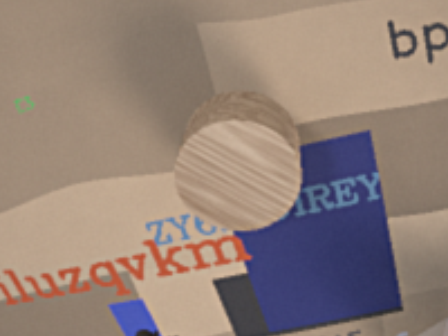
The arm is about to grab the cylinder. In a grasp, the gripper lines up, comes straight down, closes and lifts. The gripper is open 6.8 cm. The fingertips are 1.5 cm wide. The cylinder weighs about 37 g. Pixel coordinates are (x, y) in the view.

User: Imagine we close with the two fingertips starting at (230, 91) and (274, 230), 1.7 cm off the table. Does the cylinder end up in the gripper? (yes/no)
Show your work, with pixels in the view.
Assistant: Way in: clear.
The fingers overlap it by 1.4 cm from their tips.
Width at the pads: 4.9 cm
Once gripped, the pads press on it head-on.
Weight: about 37 g
Center of mass: (239, 160), 0.6 cm horizontally from the middle of where it's gripped
The pads can hold that.
Answer: yes
